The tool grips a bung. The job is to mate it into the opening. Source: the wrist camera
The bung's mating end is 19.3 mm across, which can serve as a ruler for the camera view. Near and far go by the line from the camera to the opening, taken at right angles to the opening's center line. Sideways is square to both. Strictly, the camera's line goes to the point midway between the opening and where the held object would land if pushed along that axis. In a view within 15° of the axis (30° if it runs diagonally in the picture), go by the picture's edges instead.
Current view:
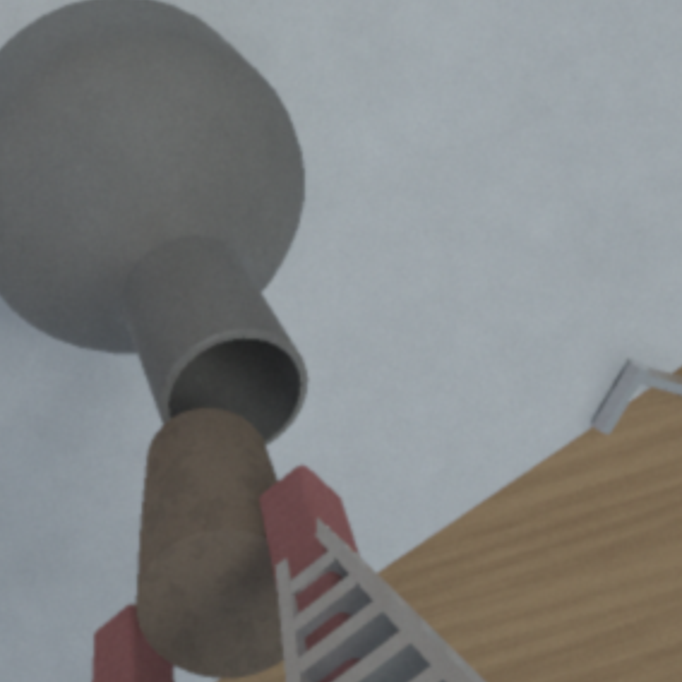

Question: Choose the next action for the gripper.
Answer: Tilt the bung's tail end 9° to the right and 10° away from the viewer, pivoting on its leading end. Shift the bung 7.4 mm to the right and 6.6 mm toward the viewer. Then push it straight in.
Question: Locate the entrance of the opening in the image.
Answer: [235, 397]
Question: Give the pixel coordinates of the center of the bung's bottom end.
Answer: [207, 462]
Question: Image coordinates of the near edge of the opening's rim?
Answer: [213, 345]
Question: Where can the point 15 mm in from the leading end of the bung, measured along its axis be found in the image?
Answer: [216, 536]
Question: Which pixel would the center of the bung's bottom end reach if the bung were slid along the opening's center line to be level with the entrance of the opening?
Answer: [203, 451]
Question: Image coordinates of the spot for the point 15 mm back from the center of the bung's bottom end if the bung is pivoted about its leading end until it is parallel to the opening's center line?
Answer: [240, 544]
